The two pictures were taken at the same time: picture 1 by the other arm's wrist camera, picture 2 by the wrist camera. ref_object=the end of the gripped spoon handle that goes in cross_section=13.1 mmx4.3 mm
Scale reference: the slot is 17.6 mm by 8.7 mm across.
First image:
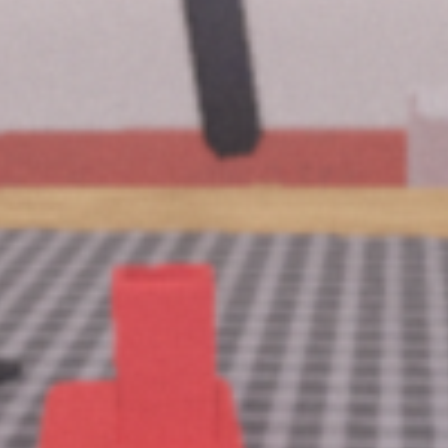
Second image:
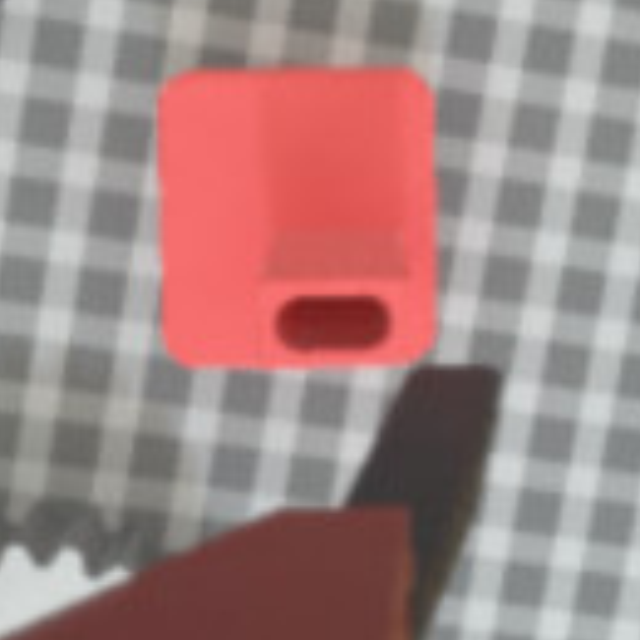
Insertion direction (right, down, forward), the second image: [-0.11, -0.12, 0.99]
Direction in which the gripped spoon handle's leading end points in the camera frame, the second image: [0.02, -0.05, 1.00]
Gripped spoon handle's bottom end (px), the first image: (236, 157)
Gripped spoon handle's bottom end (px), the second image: (456, 374)
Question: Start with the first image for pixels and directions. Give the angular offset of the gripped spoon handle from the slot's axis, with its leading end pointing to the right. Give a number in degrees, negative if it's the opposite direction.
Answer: 7.6
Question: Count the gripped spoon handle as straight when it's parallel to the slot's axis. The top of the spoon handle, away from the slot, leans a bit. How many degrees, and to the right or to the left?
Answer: 7.6° to the left
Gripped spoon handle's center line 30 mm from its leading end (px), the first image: (215, 19)
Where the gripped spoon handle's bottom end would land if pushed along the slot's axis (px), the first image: (237, 271)
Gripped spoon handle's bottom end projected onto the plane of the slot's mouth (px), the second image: (447, 325)
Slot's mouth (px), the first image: (162, 273)
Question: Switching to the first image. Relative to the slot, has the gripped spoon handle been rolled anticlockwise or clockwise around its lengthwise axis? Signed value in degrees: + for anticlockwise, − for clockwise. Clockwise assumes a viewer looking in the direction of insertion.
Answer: 0.0
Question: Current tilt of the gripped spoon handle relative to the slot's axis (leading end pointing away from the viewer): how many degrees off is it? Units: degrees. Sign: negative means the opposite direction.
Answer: -3.5
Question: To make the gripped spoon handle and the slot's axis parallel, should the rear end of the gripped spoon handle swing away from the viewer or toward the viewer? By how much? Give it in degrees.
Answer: Toward, 3.5°
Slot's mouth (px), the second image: (333, 323)
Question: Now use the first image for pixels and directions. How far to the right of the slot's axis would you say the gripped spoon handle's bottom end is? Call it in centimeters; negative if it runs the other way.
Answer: 1.7
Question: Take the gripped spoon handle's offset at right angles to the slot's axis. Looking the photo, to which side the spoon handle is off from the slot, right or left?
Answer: Right
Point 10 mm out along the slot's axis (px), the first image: (160, 229)
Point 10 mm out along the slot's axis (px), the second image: (332, 341)
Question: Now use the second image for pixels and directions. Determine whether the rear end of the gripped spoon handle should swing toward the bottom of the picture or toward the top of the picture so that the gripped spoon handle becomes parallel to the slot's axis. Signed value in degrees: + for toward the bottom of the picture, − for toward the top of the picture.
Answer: 3.8
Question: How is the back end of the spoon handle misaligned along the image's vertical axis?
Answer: Tilted up
